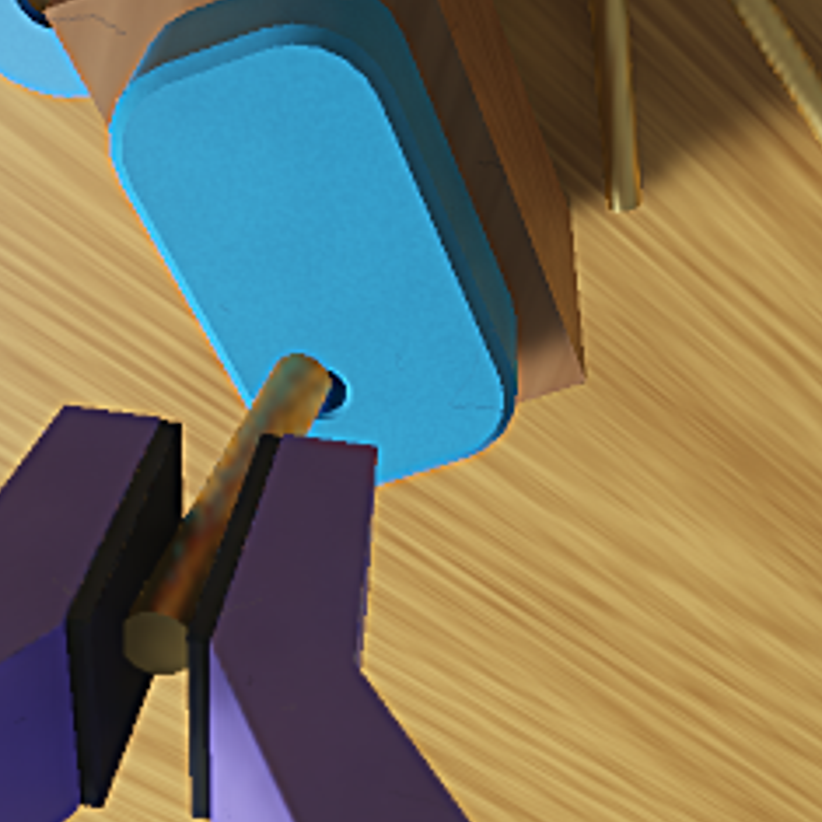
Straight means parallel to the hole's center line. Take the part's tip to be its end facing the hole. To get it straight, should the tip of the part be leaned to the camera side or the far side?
Lean it 2° to the camera side.
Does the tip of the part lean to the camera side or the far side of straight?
It leans to the far side, by 2°.
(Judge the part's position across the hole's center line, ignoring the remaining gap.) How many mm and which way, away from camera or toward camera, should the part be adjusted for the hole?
18.0 mm away from the camera.
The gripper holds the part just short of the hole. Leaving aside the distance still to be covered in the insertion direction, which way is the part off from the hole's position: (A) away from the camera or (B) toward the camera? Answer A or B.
B
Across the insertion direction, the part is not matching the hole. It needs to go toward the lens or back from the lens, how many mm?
Back from the lens, 18.0 mm.
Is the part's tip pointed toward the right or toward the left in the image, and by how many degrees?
Toward the right, 8°
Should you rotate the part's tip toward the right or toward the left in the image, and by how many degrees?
Toward the left, 8°
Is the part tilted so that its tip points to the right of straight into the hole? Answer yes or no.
yes
